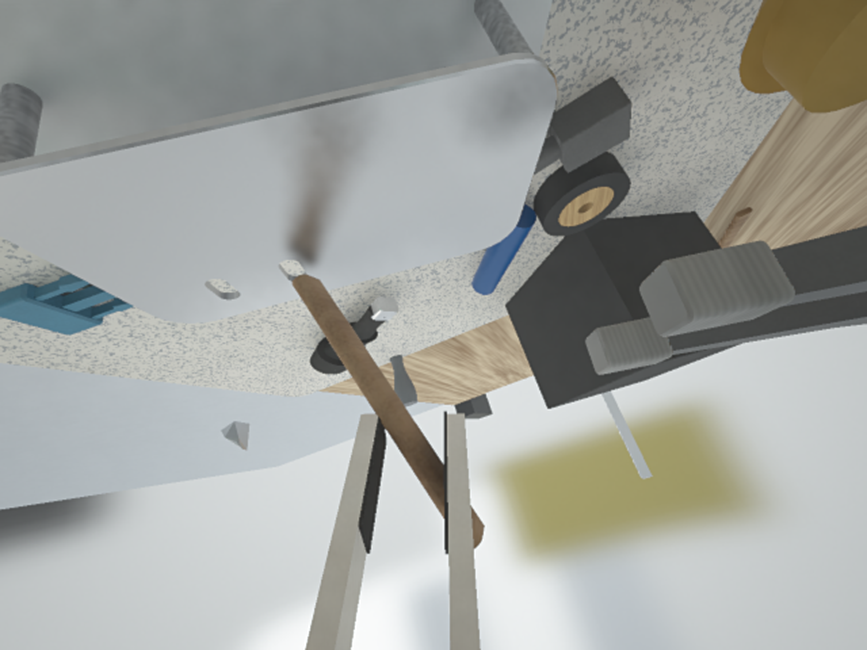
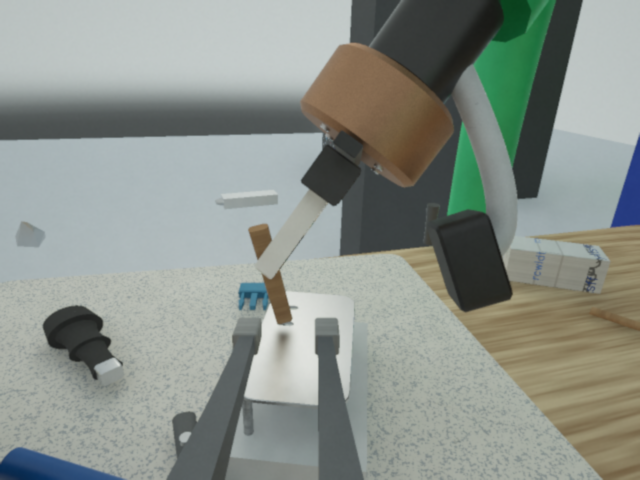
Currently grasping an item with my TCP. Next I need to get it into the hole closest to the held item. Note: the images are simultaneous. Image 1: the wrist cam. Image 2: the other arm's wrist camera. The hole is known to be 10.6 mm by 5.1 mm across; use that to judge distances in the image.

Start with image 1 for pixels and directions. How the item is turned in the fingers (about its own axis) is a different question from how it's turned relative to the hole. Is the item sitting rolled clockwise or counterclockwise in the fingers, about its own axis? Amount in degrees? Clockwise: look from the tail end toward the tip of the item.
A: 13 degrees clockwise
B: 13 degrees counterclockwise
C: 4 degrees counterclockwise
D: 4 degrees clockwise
B

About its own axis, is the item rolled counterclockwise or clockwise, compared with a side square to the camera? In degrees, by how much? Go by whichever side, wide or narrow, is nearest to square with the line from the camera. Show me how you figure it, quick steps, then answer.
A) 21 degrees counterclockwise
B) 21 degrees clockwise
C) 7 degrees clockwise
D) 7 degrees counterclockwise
Across its tip, its midline runs from [300, 287] to [313, 276]
Square to the camera, that would run from [298, 286] to [314, 277]
So it's rolled about 21° counterclockwise
Answer: A

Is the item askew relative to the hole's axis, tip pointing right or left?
left

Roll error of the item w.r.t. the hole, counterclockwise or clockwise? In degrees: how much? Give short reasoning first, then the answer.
Across its tip, its midline runs from [300, 287] to [313, 276]
Matched to the hole, that would run from [298, 287] to [314, 277]
So it's rolled about 18° counterclockwise
Answer: 18 degrees counterclockwise

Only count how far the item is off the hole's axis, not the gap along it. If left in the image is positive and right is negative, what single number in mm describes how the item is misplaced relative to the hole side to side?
-2.6 mm

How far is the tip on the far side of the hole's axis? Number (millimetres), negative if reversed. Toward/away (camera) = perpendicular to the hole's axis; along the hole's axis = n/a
-0.8

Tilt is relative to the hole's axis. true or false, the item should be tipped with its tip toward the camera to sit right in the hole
false

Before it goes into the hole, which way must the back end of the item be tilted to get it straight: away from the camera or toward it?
The back end must be tilted 2° toward the camera.
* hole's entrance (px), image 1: [293, 271]
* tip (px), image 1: [306, 282]
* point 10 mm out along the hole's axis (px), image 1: [299, 305]
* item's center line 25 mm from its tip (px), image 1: [359, 362]
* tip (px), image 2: [284, 320]
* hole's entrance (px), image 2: [285, 323]
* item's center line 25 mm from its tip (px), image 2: [276, 291]
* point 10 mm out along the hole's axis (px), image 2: [285, 309]
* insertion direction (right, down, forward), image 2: [-0.03, 0.92, 0.39]
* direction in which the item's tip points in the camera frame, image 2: [0.12, 0.75, 0.65]
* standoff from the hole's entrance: 4.2 mm
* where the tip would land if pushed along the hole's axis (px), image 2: [284, 326]
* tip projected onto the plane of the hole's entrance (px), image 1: [304, 268]

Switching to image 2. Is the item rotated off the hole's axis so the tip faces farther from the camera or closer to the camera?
farther
